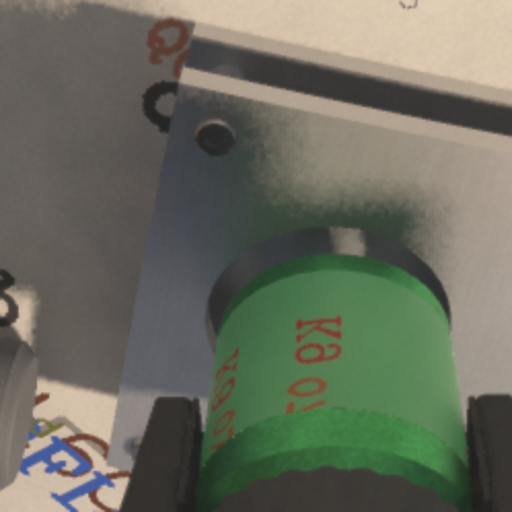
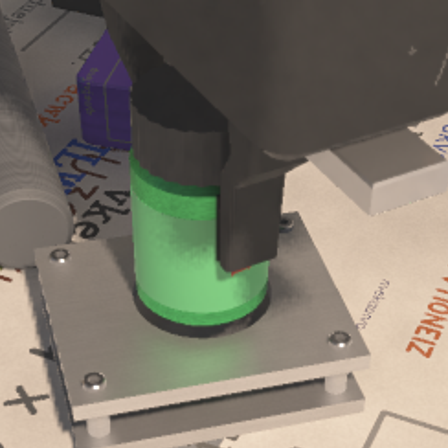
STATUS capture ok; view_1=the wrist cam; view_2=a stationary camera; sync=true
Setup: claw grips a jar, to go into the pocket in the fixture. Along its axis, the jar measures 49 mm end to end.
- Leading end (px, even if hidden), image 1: (334,337)
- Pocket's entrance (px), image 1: (328,327)
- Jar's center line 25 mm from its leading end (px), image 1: (334,475)
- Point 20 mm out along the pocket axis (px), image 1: (328,433)
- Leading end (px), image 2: (202,289)
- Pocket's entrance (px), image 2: (202,292)
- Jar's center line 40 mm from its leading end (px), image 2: (201,135)
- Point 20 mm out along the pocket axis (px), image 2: (201,220)
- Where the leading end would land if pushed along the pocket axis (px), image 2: (202,294)
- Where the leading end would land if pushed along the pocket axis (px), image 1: (334,330)

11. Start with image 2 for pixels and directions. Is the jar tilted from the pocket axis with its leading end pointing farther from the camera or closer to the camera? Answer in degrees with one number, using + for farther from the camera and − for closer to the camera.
-1

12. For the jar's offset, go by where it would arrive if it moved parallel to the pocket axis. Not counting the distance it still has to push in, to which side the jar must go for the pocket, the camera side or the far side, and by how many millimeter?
To the far side, 0.9 mm.

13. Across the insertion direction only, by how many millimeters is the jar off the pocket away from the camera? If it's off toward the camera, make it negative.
-0.9 mm
